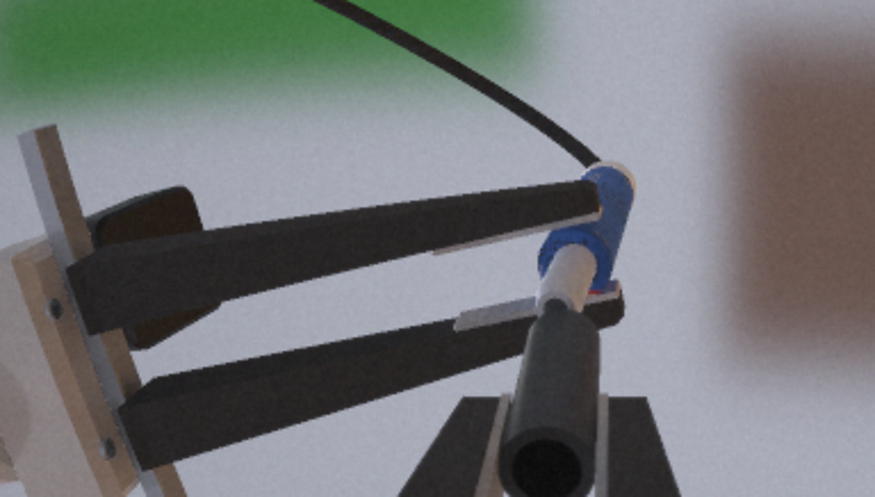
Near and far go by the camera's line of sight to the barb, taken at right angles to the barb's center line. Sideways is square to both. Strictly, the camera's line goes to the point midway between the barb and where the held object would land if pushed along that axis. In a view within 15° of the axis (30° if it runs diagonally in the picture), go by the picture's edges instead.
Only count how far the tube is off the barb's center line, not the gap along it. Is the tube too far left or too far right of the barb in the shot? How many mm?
Right, 3 mm
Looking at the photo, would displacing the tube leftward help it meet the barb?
Yes
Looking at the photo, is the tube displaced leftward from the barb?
No
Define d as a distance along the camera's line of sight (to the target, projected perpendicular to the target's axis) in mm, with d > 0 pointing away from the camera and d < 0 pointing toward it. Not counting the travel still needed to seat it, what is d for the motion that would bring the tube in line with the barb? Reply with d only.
-5
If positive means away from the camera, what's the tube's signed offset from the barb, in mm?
+5 mm
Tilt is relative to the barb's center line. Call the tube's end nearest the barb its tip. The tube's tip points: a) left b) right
a
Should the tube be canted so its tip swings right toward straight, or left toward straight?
Right
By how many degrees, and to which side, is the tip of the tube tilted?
4.2° to the left
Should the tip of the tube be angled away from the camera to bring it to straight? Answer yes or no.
no
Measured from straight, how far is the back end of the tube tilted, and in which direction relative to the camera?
1.8°, toward the camera
